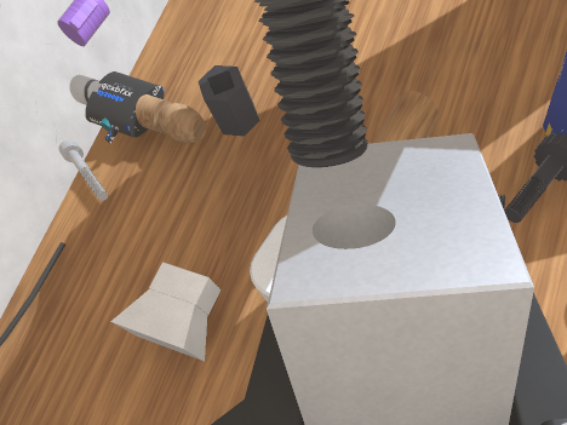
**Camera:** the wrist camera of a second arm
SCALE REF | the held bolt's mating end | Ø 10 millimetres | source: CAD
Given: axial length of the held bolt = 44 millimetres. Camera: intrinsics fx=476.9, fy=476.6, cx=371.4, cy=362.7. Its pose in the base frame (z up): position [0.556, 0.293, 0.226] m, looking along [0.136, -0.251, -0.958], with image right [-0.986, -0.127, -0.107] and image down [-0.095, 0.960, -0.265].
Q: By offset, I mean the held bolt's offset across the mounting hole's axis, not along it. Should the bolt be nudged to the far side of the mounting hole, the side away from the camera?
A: No
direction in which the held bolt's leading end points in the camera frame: [0.11, 0.72, 0.68]
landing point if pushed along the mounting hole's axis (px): (337, 204)
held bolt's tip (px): (329, 152)
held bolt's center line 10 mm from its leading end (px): (313, 58)

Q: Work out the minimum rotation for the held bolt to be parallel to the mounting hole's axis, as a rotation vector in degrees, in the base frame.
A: [-3, -1, 0]
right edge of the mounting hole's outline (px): (395, 219)

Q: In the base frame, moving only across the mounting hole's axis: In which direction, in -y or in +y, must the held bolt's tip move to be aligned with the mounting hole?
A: +y

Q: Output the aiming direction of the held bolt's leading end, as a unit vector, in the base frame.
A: [-0.08, 0.51, -0.86]
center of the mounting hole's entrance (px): (353, 225)

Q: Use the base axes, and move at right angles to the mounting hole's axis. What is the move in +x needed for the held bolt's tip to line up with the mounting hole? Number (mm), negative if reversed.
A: -3.2
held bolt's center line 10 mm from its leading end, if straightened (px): (314, 59)
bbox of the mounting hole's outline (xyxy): [312, 204, 395, 249]

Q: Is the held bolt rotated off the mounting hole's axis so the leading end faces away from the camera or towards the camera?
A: towards

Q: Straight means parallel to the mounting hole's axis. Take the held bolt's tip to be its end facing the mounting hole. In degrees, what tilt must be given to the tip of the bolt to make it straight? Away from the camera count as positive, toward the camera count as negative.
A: +3°
